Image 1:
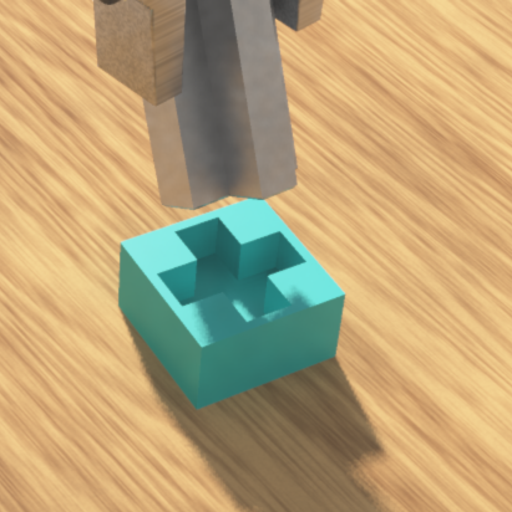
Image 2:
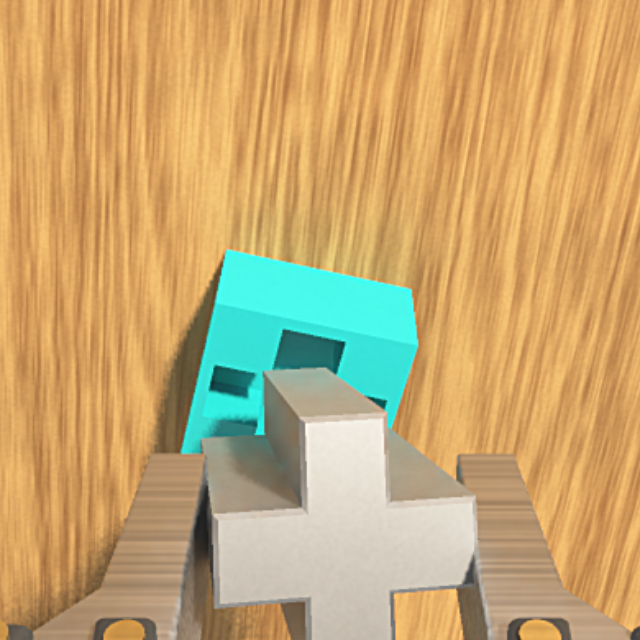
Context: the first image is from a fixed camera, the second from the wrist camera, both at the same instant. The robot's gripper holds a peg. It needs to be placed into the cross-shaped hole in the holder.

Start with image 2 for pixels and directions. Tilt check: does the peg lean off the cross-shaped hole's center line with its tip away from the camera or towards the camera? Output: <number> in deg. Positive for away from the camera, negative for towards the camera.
29
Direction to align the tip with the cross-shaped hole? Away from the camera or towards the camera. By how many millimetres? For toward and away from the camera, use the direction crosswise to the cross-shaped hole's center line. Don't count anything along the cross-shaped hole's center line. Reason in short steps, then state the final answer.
Image 2: tip at (296,464), cross-shaped hole at (294,408)
Image 1: tip at (231,188), cross-shaped hole at (232,267)
Let g be the gap along the axis, d the offset away from image 2's camera, and s the offset to the right in image 2
s ≈ 1.1 mm
In image 2 it looks 9.6 mm out along the axis: 0.59 g + 0.81 d = 9.6
In image 1 it looks 18.3 mm out along the axis: 0.73 g - 0.49 d + 0.48 s = 18.3
Solving: g = 21.7 mm, d = -3.9 mm
Final answer: Away, 3.9 mm
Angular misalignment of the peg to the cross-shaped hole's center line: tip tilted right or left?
Left
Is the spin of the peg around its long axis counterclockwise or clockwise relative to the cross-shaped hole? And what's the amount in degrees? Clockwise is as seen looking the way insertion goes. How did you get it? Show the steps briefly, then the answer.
Across its tip, its midline runs from (205,470) to (385,458)
Matched to the cross-shaped hole, that would run from (207,447) to (384,480)
So it's rolled about 14° counterclockwise
Final answer: Counterclockwise, 14°
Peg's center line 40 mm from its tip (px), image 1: (202,18)
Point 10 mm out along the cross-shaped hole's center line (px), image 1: (235,237)
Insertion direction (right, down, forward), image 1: [-0.08, 0.68, 0.73]
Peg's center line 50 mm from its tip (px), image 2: (339,536)
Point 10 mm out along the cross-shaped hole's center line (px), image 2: (292,440)
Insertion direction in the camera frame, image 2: [0.01, -0.39, 0.92]
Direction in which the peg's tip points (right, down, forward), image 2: [-0.14, 0.09, 0.99]
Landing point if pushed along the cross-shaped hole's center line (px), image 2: (300,391)
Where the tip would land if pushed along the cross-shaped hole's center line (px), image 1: (224,256)
